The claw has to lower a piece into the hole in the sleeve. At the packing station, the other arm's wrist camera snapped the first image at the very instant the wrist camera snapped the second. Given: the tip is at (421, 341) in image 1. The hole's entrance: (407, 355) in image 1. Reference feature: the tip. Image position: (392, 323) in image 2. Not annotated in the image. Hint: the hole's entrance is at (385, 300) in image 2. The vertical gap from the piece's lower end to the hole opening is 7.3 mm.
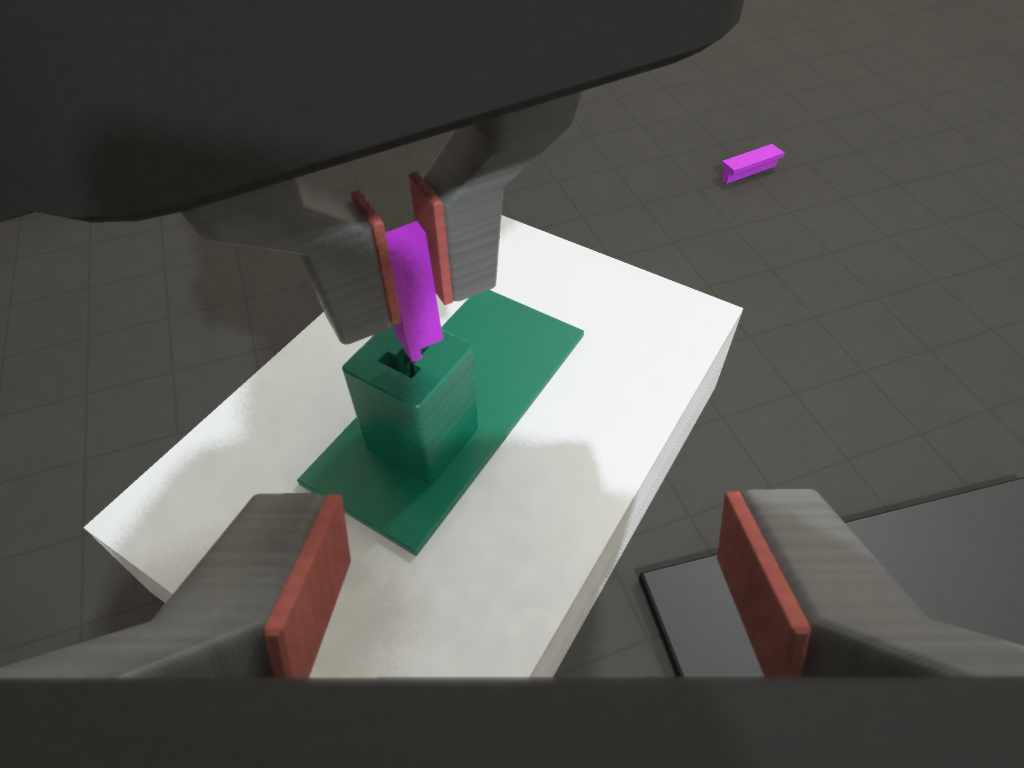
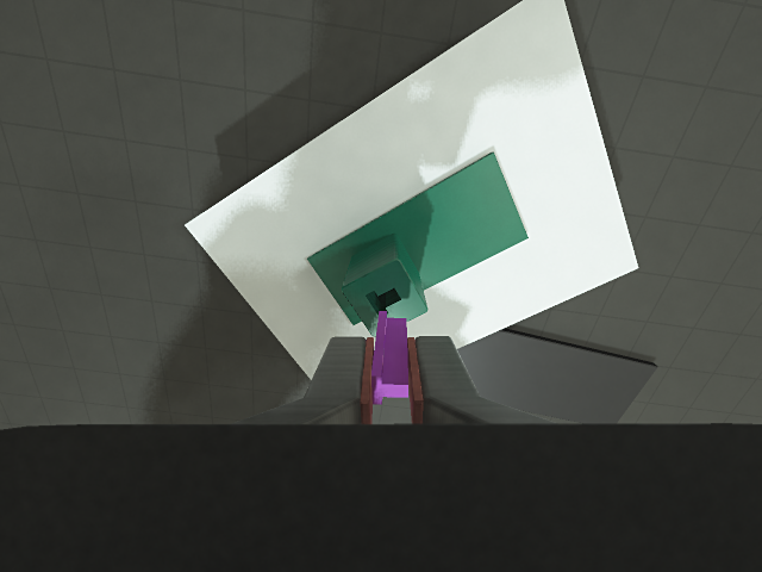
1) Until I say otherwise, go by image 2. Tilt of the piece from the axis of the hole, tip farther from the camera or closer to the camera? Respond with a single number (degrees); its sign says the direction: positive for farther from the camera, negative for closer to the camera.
-1

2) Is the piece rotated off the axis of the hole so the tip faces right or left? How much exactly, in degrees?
2° right

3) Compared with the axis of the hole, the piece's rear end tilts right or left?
Left

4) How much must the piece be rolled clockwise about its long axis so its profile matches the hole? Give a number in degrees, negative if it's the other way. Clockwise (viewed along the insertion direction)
-29

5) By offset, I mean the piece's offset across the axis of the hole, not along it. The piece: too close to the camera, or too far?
Too far

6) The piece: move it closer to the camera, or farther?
Closer
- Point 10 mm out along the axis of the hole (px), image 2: (385, 315)
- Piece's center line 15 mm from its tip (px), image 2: (391, 353)
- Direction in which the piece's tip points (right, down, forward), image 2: [0.06, -0.42, 0.90]
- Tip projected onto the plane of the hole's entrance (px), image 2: (392, 311)
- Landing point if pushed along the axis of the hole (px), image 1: (425, 364)
